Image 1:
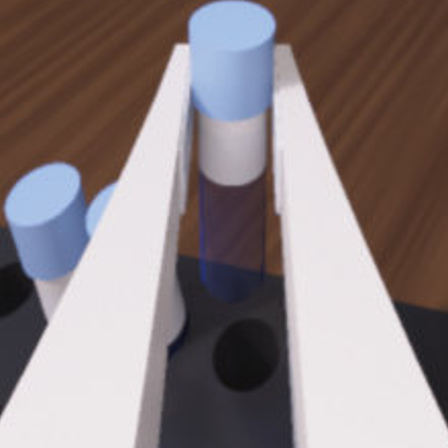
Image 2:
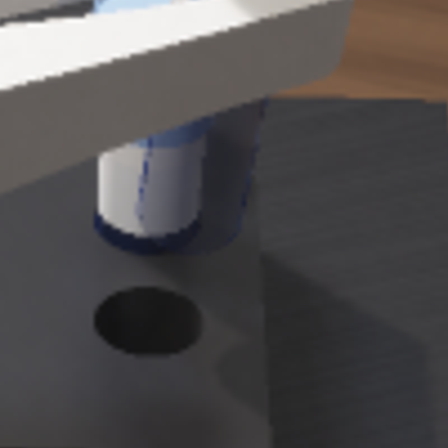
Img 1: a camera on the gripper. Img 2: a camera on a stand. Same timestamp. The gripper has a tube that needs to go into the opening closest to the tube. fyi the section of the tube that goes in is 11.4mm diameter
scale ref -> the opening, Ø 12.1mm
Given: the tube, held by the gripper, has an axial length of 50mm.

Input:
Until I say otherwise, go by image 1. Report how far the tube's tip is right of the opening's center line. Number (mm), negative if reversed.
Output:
1.0

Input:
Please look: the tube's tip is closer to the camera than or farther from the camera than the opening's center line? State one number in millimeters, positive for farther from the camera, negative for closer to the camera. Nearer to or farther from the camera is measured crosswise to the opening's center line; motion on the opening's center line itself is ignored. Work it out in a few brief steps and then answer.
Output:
Image 1: lower end at (233, 273), opening at (246, 353)
Image 2: lower end at (188, 219), opening at (148, 321)
Let g be the gap along the axis, d the offset away from image 1's camera, and s the offset to the right in image 1
s ≈ 1.0 mm
In image 1 it looks 10.9 mm out along the axis: 0.6 g + 0.8 d = 10.9
In image 2 it looks 3.6 mm across the axis (right is positive): 0.8 d + 0.6 s = 3.6
Solving: g = 13.2 mm, d = 3.8 mm
=> 3.8

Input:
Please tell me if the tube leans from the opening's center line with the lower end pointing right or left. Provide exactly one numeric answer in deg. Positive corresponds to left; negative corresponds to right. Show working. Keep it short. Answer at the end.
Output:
Lower end at (233, 273)
30 mm back along its center line: (232, 129)
If it were straight, that would be at (200, 132)
The difference has a component of 32.1 px right
At about 6.11 px/mm, that's 32.1 / 6.11 = 5.3 mm
Its upper end leans asin(5.3 / 30) = 10° that way, so its lower end points left
=> 10
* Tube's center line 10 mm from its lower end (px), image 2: (200, 155)
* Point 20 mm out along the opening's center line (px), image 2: (157, 175)
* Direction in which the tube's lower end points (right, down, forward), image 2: [-0.05, 0.68, 0.74]
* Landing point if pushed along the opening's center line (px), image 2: (181, 315)
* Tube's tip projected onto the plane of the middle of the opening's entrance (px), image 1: (246, 330)

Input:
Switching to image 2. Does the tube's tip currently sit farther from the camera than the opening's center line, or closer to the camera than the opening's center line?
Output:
Farther

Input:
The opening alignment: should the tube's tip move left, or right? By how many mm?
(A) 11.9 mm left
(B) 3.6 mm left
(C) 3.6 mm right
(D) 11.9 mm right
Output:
B

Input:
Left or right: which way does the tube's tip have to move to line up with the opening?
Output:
Left
